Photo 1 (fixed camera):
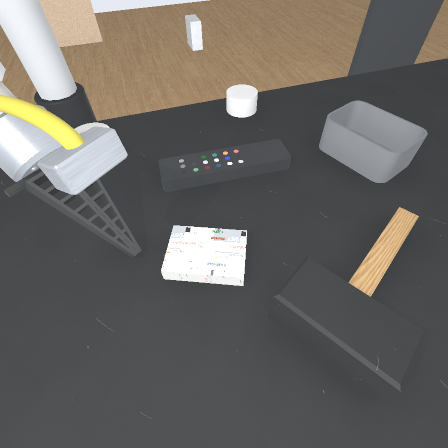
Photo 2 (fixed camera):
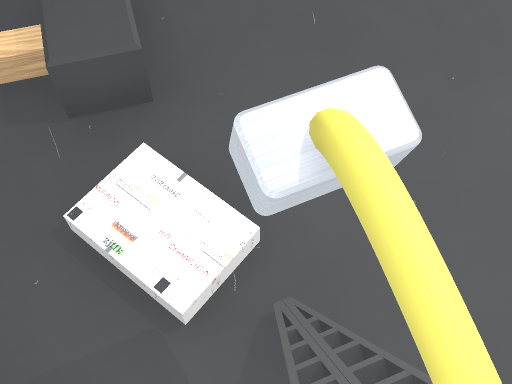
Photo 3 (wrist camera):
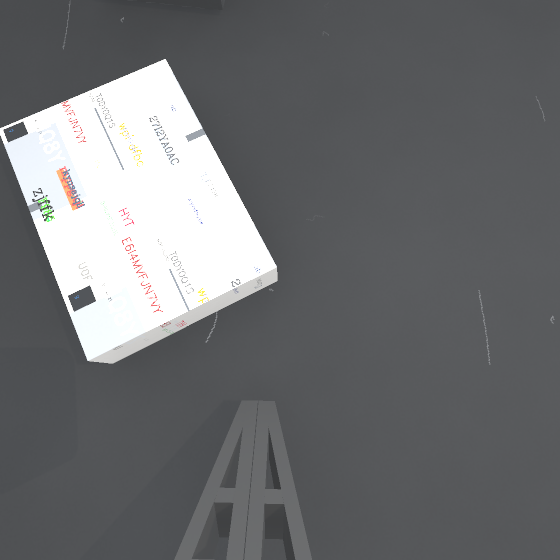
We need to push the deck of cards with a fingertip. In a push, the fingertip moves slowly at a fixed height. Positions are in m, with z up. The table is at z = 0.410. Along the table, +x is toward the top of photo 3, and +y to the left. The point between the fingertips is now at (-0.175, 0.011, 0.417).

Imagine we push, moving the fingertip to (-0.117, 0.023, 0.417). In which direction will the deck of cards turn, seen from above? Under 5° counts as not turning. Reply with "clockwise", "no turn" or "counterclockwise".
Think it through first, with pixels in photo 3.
The push goes from (258, 415) to (223, 233).
In photo 3, it goes mostly up.
The center of mass is at (139, 206).
The push's line passes right of the center of mass.
Pushing up, right of the center of mass, turns it counterclockwise.
Answer: counterclockwise

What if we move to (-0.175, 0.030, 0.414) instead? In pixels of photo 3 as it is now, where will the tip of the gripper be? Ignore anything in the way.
(196, 414)
